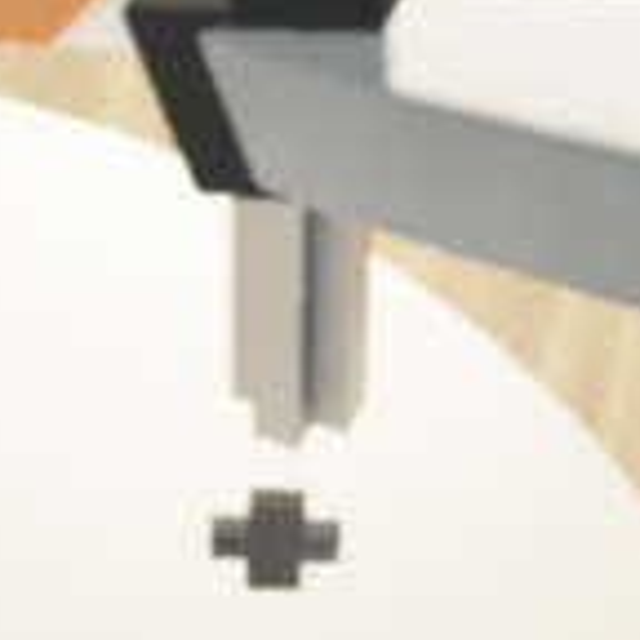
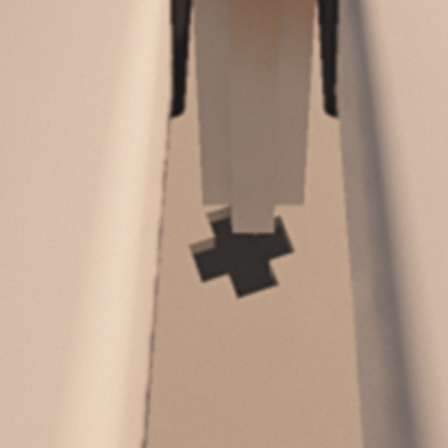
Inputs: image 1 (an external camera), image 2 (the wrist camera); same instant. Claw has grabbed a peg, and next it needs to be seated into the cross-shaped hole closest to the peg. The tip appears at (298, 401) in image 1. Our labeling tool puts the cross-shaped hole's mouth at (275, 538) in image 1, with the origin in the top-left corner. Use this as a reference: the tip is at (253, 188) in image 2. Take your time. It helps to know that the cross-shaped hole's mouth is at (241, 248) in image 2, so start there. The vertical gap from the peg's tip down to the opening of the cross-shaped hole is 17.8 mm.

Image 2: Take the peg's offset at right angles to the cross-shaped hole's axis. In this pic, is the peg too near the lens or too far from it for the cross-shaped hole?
Too near

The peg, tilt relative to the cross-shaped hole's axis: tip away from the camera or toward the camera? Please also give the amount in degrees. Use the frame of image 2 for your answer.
0.0°

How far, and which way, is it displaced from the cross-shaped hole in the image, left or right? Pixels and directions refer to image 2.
1.4 mm right

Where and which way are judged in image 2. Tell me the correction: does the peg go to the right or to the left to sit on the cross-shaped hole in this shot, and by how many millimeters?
To the left, 1.4 millimeters

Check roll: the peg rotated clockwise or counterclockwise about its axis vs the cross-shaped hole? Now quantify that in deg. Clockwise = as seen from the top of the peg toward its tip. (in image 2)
clockwise, 19.7°

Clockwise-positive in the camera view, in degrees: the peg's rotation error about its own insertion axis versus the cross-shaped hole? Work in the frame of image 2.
19.7°
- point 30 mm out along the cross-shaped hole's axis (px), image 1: (277, 312)
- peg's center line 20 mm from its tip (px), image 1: (300, 243)
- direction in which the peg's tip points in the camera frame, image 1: [-0.05, 0.49, 0.87]
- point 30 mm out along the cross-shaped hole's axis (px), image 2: (240, 120)
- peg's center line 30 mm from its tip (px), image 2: (253, 38)
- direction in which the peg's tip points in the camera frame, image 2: [0.00, 0.64, 0.77]
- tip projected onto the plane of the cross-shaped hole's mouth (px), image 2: (253, 260)
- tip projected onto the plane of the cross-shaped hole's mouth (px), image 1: (296, 533)

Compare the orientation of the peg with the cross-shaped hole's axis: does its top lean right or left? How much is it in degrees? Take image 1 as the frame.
0.0°

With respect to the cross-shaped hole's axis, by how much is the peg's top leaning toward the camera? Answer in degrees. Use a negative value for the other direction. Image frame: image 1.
-0.1
